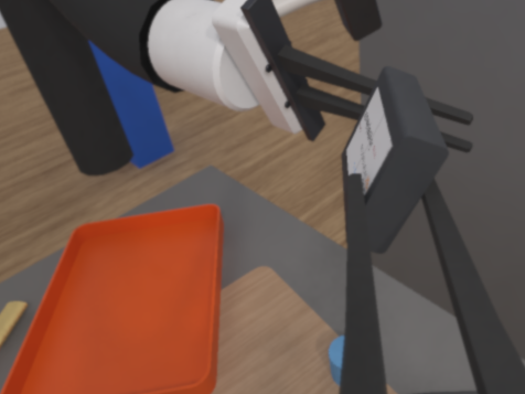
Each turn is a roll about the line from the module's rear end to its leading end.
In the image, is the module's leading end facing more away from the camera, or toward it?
Away

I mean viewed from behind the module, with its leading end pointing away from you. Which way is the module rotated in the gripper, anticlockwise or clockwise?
Clockwise

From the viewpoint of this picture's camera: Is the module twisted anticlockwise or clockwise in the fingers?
Clockwise

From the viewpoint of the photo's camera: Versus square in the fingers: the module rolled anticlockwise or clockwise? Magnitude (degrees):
Clockwise, 26°

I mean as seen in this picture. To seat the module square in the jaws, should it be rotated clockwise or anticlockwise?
Anticlockwise
